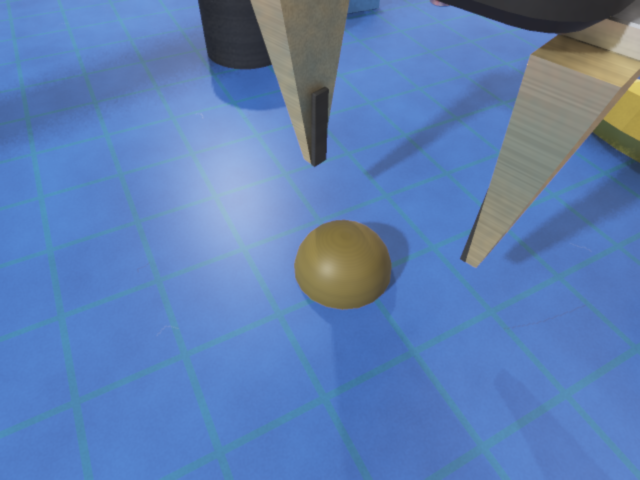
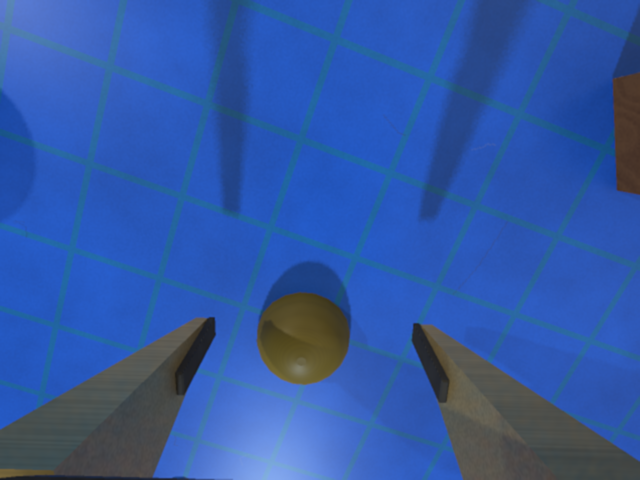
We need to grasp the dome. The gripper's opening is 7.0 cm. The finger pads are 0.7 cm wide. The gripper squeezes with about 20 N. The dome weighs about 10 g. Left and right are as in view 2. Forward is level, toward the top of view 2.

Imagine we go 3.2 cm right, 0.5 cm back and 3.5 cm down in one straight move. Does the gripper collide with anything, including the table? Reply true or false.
true
